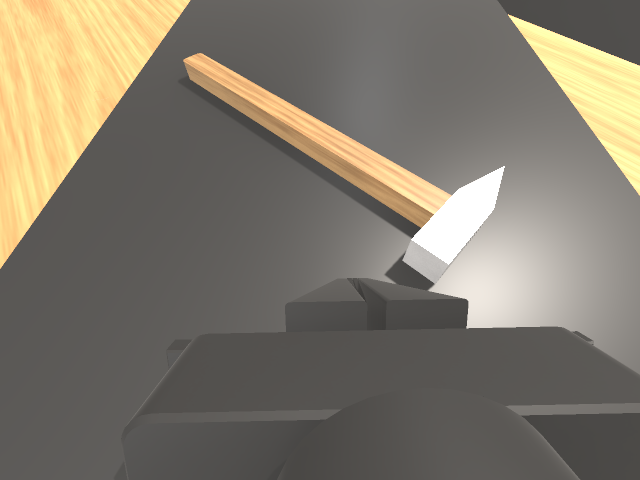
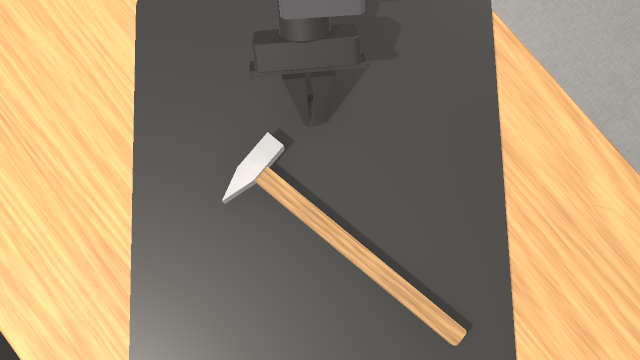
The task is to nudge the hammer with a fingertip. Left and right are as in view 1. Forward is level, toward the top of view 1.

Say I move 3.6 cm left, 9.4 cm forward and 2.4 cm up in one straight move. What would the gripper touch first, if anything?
Nothing

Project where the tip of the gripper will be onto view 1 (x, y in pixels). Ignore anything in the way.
[282, 121]
